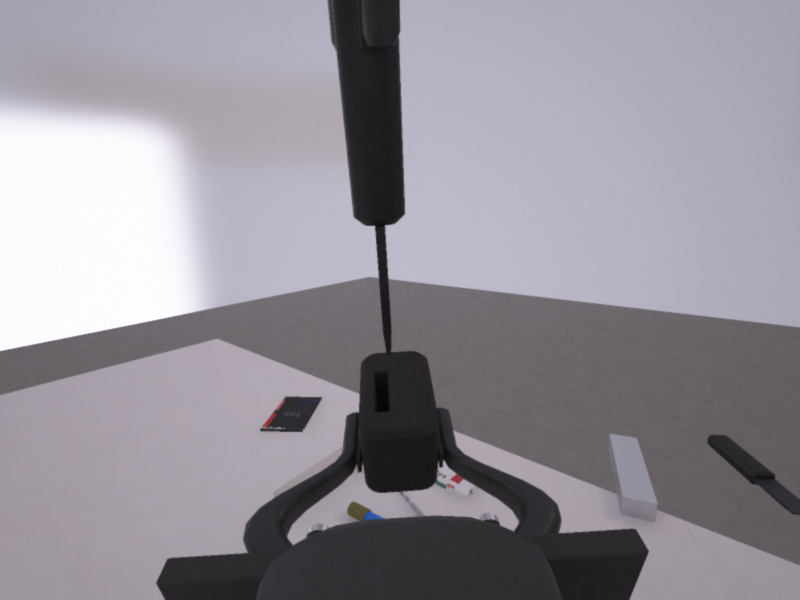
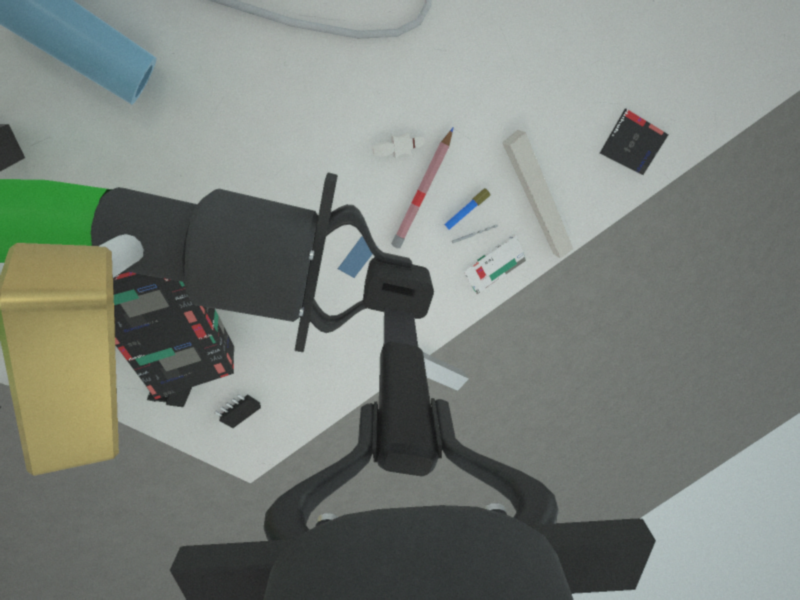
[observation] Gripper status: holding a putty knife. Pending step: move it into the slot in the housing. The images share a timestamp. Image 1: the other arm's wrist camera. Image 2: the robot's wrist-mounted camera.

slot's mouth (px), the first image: [381, 389]
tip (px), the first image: [388, 339]
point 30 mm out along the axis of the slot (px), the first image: [375, 309]
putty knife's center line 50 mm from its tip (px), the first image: [376, 164]
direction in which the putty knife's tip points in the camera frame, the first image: [0.04, 0.86, 0.51]
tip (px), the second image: [398, 311]
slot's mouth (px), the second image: [398, 290]
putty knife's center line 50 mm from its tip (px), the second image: [402, 369]
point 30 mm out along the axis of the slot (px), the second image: [399, 316]
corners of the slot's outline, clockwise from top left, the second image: [383, 283], [414, 289], [412, 296], [381, 290]
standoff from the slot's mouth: 19.2 mm
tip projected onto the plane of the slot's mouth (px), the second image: [397, 295]
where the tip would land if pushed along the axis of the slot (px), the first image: [390, 387]

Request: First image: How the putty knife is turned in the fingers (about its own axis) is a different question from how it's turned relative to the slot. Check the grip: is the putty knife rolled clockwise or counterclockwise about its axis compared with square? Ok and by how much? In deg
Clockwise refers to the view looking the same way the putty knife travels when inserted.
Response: clockwise, 17°

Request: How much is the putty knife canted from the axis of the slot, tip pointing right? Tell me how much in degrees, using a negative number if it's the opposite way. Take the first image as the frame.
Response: 0

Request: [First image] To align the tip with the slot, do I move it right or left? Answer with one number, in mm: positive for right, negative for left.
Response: -3.1

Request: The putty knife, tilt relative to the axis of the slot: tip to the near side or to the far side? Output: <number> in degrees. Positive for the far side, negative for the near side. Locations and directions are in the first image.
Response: 0
